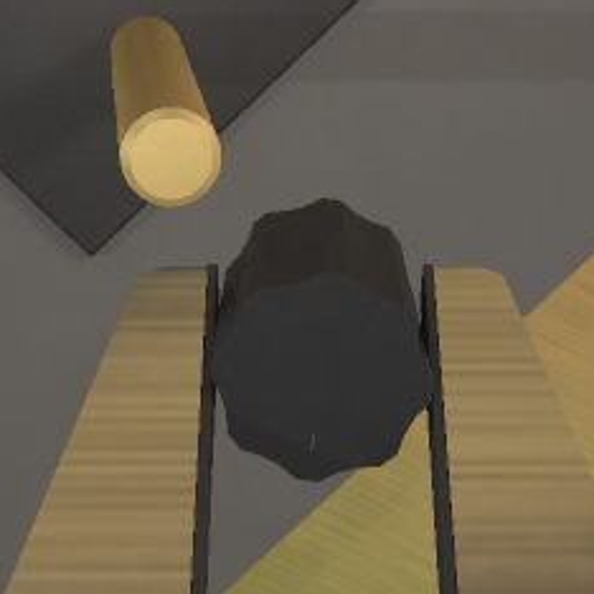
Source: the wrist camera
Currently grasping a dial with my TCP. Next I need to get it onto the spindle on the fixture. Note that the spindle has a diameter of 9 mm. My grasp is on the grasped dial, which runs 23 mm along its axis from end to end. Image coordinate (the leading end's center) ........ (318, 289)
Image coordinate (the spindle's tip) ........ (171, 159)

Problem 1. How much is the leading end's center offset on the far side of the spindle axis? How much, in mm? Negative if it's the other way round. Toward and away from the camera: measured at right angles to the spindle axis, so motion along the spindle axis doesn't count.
14.5
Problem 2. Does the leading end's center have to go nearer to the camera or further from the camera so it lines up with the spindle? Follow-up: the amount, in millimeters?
nearer, 14.5 mm
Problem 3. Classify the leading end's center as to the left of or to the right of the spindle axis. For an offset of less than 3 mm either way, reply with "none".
right
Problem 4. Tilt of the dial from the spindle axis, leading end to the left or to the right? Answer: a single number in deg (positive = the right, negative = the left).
7
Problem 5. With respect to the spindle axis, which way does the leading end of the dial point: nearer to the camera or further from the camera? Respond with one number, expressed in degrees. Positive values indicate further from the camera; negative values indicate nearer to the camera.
3
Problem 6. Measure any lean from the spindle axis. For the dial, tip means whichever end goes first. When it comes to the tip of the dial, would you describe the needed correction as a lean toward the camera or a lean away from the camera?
Toward
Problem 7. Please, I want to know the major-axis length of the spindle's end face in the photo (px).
82 px
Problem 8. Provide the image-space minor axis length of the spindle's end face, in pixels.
80 px
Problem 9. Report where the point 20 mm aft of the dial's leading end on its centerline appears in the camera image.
(321, 364)
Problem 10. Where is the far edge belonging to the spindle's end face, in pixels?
(185, 196)
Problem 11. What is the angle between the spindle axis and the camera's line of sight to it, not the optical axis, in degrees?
13 degrees
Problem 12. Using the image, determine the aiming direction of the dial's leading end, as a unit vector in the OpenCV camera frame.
[0.00, -0.29, 0.96]
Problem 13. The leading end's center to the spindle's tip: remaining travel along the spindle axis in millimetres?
Hard to tell when looking along the axis: roughly 0 to 12 mm. A side view would help.
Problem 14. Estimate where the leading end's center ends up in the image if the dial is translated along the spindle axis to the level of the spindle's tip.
(311, 274)
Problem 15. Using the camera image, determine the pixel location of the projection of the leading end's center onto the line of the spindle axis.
(174, 171)
